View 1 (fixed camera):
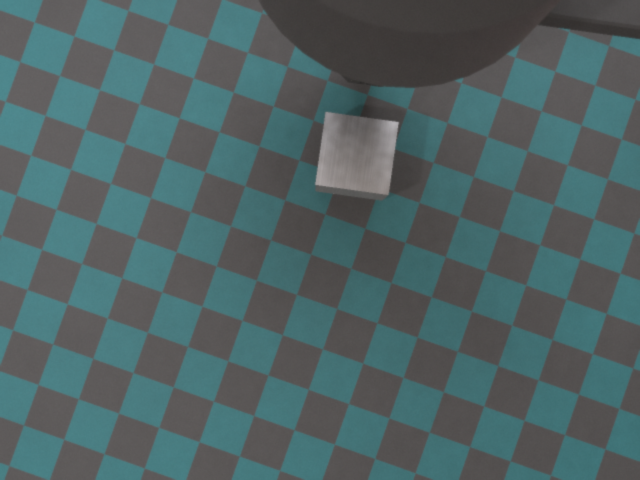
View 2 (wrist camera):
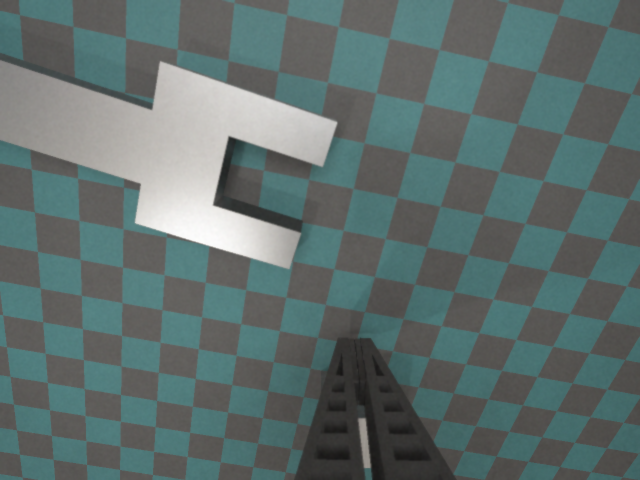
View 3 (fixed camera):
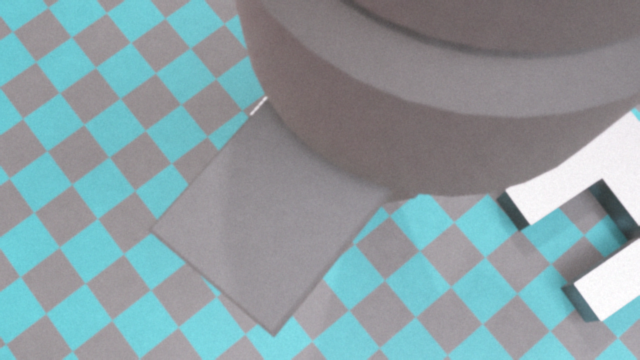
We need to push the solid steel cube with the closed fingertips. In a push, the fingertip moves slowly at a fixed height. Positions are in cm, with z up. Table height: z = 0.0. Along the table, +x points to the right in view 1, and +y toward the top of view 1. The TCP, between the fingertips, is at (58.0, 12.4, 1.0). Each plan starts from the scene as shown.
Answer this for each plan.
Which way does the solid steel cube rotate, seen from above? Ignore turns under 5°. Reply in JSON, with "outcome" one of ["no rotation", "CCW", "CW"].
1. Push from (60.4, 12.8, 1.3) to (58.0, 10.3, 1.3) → {"outcome": "no rotation"}
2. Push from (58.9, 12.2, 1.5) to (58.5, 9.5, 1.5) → {"outcome": "CW"}
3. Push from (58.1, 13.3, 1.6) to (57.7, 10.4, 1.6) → {"outcome": "no rotation"}
